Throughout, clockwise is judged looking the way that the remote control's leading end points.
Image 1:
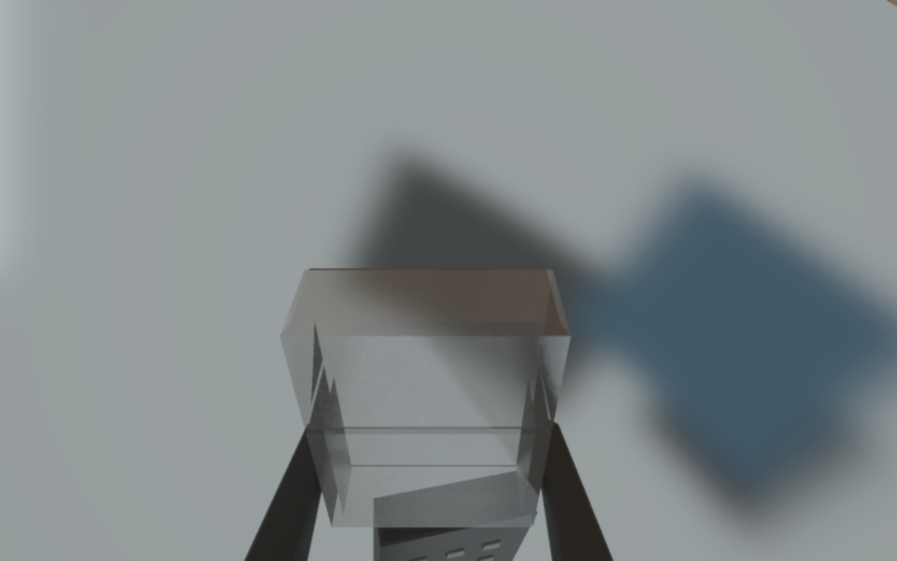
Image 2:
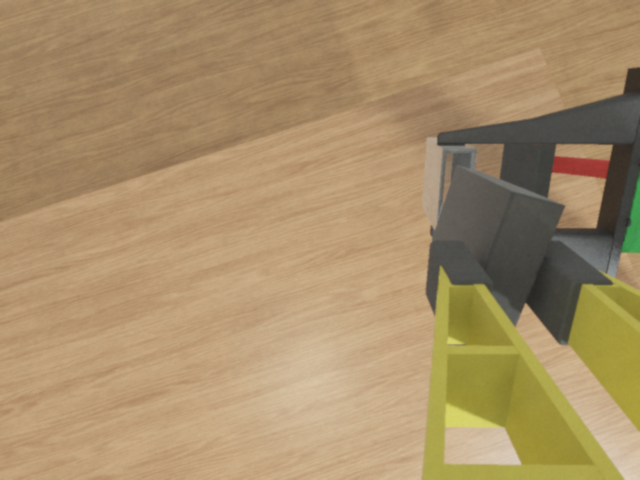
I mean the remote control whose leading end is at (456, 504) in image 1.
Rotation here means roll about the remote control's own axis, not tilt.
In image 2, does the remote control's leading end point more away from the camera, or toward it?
Away
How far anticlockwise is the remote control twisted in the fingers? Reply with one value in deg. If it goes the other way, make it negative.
-15
